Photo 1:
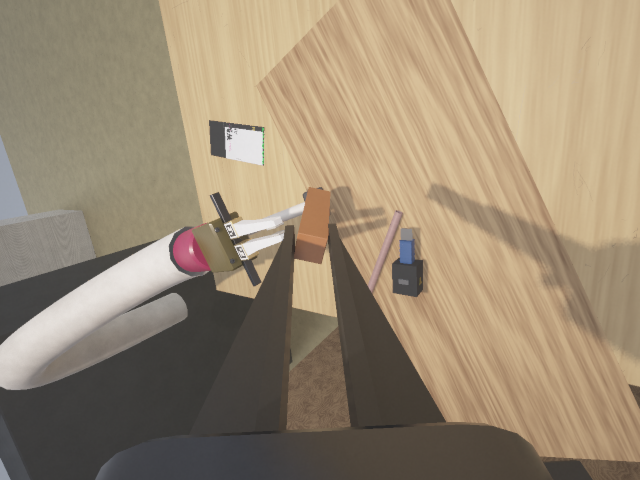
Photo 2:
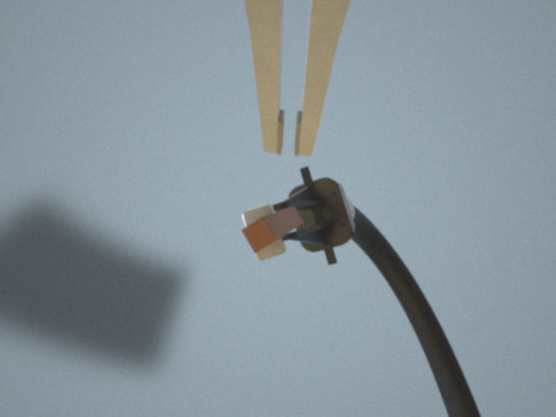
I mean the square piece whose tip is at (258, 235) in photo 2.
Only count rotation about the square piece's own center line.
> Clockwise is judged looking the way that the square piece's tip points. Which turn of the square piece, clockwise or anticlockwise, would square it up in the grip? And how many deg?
anticlockwise, 14 deg
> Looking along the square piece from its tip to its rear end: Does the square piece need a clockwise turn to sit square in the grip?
yes
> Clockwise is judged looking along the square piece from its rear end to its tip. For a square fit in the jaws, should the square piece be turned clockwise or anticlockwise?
anticlockwise
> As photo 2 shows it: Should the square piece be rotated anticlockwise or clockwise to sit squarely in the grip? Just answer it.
clockwise
